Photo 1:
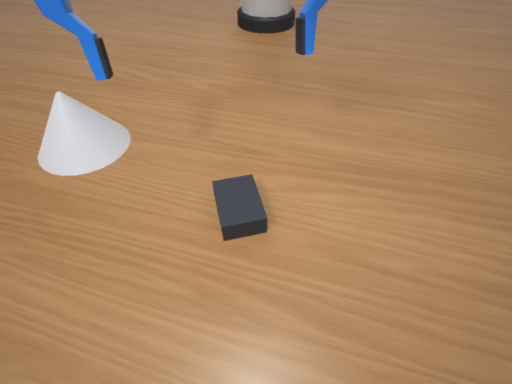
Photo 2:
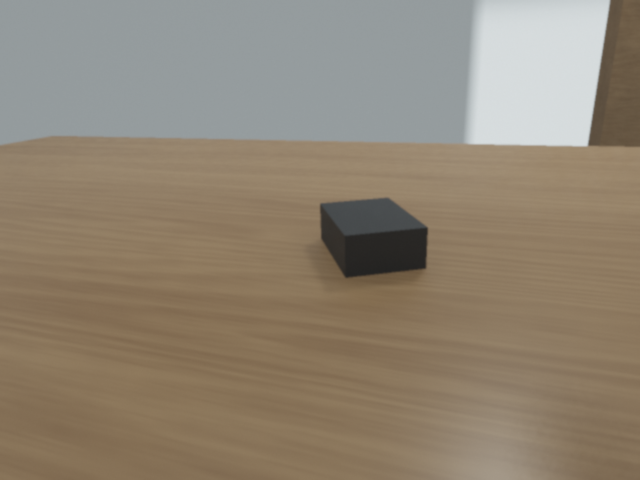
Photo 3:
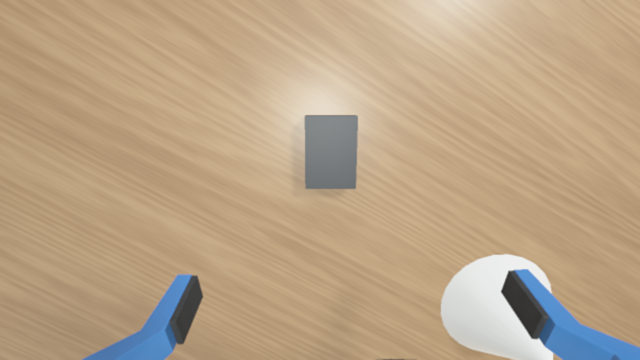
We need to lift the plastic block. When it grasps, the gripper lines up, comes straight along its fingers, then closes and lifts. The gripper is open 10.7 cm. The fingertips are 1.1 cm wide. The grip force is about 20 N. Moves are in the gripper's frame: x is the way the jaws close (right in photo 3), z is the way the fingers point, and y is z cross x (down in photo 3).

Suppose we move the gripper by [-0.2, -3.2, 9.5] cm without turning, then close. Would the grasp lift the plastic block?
Yes

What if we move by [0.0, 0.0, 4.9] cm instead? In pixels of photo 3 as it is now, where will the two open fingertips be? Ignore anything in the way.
[234, 208] and [450, 205]

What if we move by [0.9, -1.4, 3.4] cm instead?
[242, 200] and [490, 195]
